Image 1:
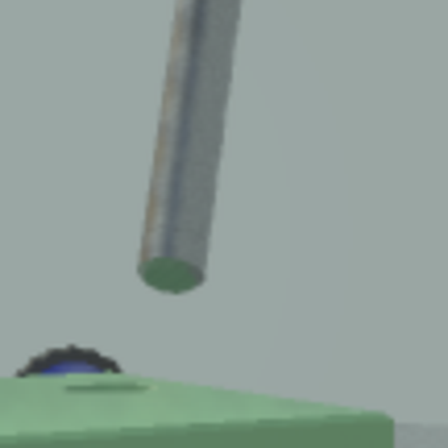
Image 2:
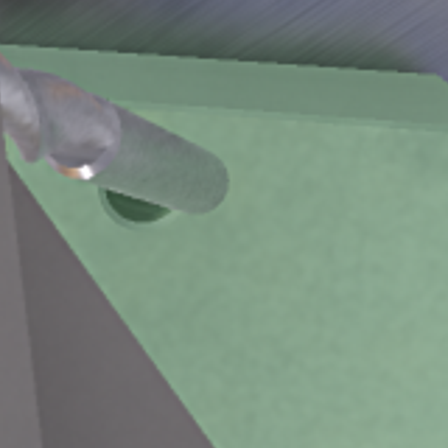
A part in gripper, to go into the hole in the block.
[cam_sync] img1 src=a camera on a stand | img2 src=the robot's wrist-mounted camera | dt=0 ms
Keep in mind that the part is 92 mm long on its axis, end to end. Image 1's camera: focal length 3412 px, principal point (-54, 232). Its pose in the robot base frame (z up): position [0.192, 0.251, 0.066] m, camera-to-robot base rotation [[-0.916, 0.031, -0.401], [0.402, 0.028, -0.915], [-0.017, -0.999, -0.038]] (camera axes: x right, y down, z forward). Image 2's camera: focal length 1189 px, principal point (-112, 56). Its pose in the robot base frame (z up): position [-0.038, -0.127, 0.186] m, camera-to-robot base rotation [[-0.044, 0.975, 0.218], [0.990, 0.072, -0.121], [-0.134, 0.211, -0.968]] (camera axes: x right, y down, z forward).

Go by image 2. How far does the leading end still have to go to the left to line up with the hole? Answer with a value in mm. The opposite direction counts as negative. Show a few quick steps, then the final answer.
Leading end at (196, 181), hole at (143, 189)
Gap along the axis ≈ 12.8 mm
Pushed straight in, it lands at (185, 151)
Its miss has a component of 51.4 px to the right
Scale that way ≈ 7.68 px/mm
Offset = 51.4 / 7.68 = 6.7 mm
Answer: 6.7

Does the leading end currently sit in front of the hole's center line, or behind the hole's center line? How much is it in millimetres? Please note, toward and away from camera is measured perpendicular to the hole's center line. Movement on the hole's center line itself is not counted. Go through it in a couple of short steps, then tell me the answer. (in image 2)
Image 2: leading end at (196, 181), hole at (143, 189)
Image 1: leading end at (170, 280), hole at (109, 388)
Let g be the gap along the axis, d the offset away from image 2's camera, and s the offset to the right in image 2
s ≈ 6.7 mm
In image 2 it looks 0.4 mm out along the axis: 0.32 g + 0.94 d - 0.06 s = 0.4
In image 1 it looks 12.6 mm out along the axis: 1.0 g - 0.06 d - 0.06 s = 12.6
Solving: g = 12.8 mm, d = -3.5 mm
Answer: 3.5 mm in front

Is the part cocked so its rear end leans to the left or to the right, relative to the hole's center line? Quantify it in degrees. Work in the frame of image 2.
14° left

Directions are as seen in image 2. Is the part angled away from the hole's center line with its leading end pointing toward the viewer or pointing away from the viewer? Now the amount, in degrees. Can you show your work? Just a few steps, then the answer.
Leading end at (196, 181)
50 mm back along its center line: (39, 118)
If it were straight, that would be at (269, 376)
The difference has a component of 271.9 px toward the viewer
At about 11.44 px/mm, that's 271.9 / 11.44 = 23.8 mm
Its rear end leans asin(23.8 / 50) = 28° that way, so its leading end points away from the viewer
Answer: 28° away
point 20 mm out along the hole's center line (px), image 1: (106, 220)
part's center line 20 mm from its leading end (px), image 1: (190, 135)
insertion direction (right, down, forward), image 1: [0.02, 1.00, 0.04]
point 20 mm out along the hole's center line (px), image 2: (156, 244)
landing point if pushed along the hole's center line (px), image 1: (171, 389)
